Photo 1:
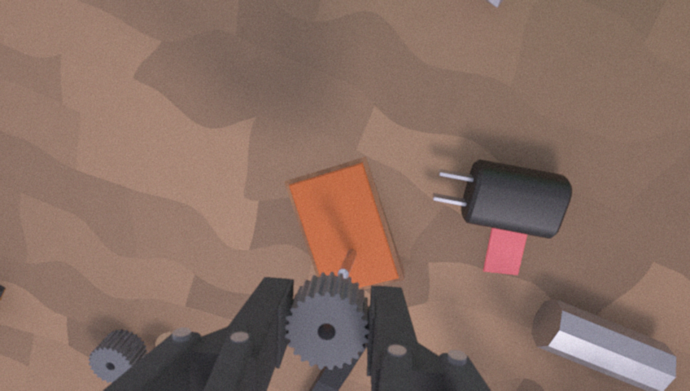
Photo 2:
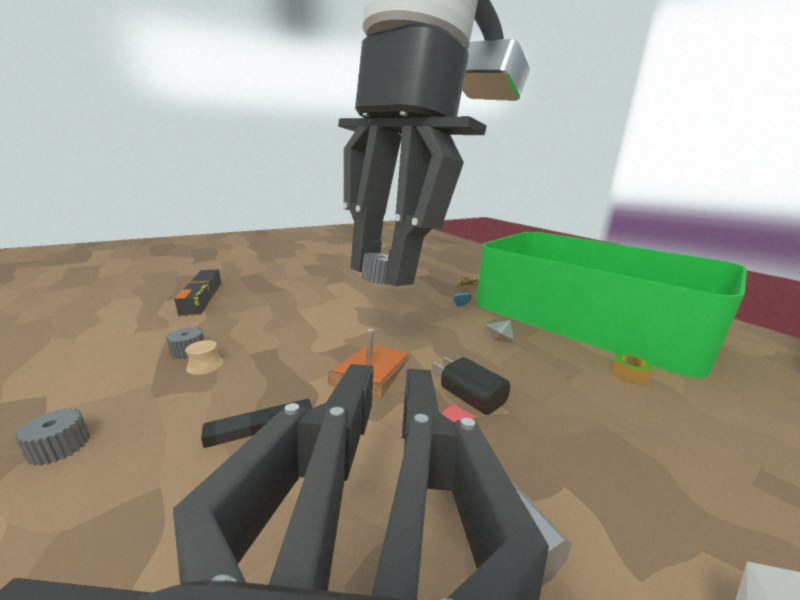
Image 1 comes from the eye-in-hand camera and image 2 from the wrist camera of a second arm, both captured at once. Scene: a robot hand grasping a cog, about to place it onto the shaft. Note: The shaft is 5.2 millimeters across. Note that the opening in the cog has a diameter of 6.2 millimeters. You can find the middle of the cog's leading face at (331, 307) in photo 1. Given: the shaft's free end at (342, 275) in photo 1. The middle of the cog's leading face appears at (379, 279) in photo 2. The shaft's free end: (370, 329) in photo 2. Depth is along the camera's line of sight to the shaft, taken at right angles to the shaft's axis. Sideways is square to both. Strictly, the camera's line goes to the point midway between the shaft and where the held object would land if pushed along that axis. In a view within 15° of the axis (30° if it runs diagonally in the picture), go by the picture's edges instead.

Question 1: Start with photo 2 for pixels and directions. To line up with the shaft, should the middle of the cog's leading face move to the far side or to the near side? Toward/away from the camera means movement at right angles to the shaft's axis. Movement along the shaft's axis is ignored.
Near side
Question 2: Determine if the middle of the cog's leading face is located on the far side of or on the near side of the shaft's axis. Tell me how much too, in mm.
1.2 mm to the far side
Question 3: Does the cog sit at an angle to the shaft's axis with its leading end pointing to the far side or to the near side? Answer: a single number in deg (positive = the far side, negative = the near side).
4.1
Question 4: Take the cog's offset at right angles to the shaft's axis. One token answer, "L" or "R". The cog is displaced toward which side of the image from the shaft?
R
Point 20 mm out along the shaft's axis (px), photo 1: (334, 293)
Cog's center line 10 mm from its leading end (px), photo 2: (381, 266)
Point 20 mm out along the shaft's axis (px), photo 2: (372, 305)
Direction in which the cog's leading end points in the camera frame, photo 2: [-0.16, 0.94, 0.30]
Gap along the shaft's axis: 40.3 mm
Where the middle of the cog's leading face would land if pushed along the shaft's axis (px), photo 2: (376, 329)
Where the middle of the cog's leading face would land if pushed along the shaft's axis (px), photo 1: (347, 267)
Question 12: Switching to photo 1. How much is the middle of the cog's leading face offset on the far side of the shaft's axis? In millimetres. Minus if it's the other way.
-4.3
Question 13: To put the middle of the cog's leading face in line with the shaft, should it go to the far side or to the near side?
Far side
